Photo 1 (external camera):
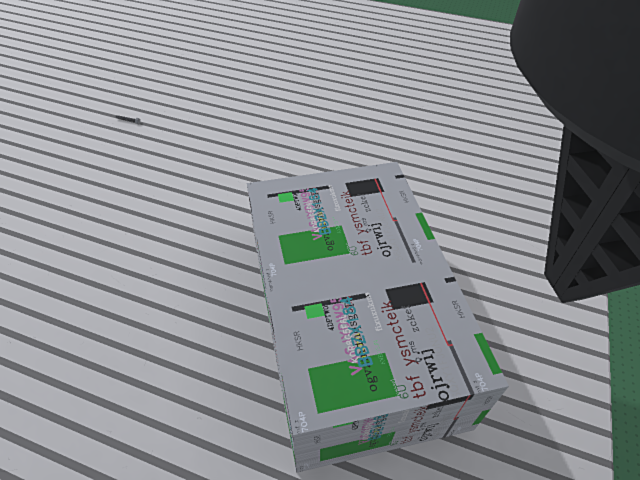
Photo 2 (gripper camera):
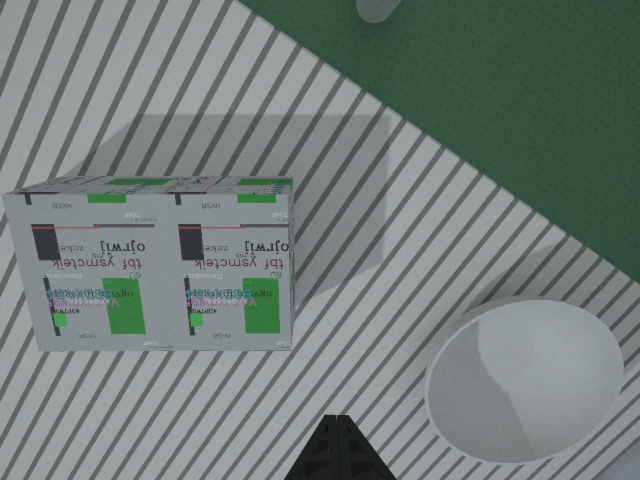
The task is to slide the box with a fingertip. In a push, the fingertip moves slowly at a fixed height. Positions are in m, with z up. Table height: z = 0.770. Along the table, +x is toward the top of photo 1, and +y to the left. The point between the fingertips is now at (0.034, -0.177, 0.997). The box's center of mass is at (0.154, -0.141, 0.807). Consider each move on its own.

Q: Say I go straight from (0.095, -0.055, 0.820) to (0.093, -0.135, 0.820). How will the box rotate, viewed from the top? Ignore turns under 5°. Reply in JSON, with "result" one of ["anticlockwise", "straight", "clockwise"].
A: {"result": "anticlockwise"}

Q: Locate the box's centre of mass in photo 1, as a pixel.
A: (352, 298)

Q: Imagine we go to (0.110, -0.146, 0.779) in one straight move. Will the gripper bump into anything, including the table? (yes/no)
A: yes

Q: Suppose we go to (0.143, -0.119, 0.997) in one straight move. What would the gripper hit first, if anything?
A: Nothing

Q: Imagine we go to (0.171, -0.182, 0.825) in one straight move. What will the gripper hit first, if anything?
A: The box

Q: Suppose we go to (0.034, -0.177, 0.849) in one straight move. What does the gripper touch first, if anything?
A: Nothing
